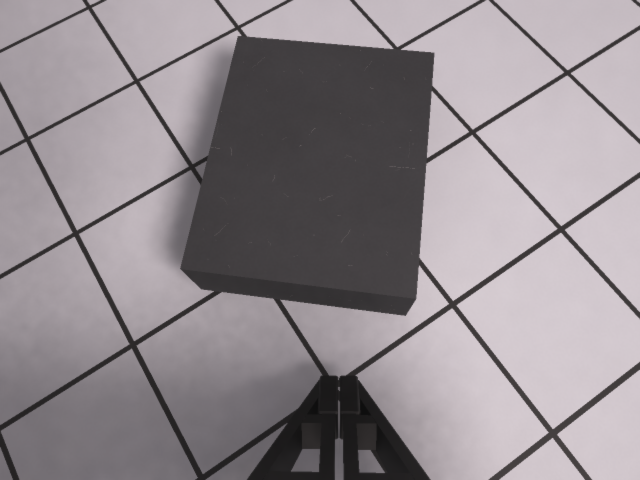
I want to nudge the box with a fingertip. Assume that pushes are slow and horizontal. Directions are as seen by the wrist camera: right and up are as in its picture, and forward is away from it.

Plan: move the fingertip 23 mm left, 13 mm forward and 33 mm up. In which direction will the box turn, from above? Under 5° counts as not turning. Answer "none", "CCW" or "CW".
CW

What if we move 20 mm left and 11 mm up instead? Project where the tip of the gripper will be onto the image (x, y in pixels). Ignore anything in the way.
(268, 350)

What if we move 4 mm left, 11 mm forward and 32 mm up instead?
(325, 272)

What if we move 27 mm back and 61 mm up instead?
(343, 153)
